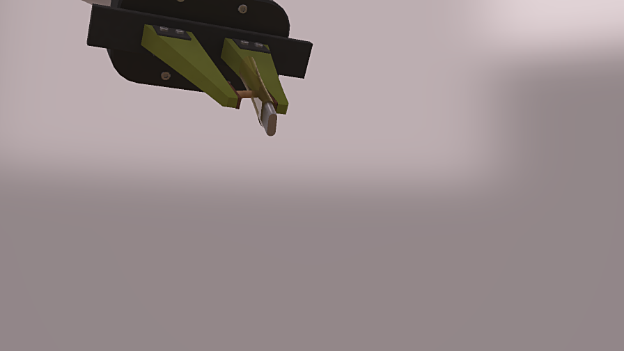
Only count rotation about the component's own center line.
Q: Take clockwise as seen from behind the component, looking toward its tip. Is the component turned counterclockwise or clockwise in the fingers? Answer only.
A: clockwise

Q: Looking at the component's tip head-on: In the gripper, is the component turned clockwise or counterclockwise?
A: counterclockwise
